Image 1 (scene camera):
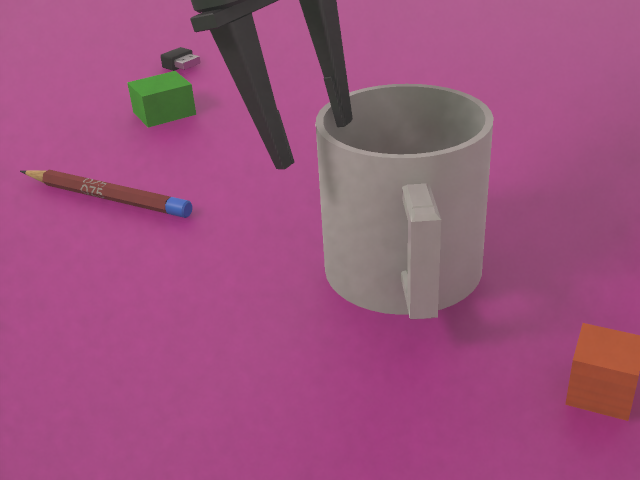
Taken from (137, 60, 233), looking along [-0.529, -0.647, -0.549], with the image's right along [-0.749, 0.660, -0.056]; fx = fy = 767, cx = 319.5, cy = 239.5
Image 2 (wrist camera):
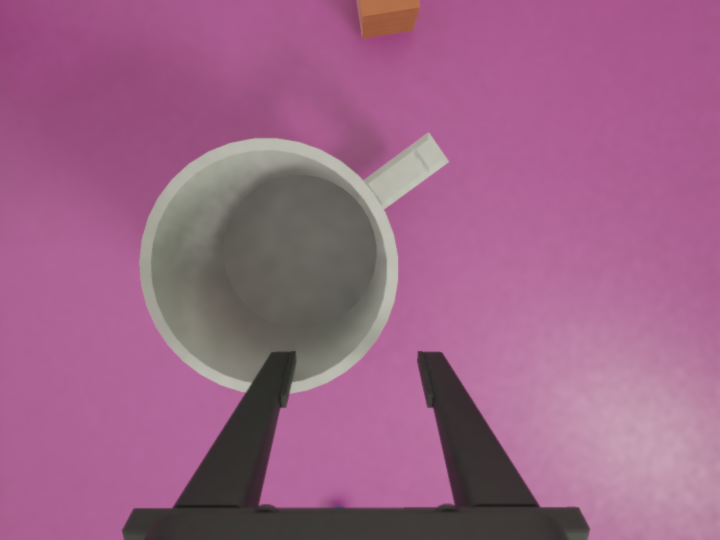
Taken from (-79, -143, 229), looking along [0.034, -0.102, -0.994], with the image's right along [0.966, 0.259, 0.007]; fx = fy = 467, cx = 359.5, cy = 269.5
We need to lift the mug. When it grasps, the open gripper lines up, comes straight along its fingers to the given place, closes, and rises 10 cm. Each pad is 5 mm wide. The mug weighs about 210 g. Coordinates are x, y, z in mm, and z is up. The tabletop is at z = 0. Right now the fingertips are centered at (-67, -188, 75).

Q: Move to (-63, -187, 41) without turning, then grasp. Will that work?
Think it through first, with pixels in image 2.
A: Open fingertips: (316, 334) and (415, 334)
Their height above the table: 41 mm
Way in: a finger hits the mug at (285, 394).
Answer: No.

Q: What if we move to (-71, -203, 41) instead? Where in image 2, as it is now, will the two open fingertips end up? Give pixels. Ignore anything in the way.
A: (288, 363) and (387, 363)

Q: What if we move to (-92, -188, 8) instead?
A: (263, 302) and (349, 302)
